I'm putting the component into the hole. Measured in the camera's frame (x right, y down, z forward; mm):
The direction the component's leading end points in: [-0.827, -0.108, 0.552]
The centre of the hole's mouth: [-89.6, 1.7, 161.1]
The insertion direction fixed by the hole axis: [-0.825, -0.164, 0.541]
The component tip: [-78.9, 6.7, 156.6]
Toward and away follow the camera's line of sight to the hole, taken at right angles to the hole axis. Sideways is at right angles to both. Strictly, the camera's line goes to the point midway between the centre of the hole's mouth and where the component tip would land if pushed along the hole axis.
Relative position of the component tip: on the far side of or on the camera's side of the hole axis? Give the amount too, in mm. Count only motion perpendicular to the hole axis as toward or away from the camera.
3.0 mm to the far side

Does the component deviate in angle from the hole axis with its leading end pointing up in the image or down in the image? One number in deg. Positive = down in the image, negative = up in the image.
2.9

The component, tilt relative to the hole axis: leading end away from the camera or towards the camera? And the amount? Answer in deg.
1.5 deg away

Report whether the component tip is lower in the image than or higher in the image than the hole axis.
lower
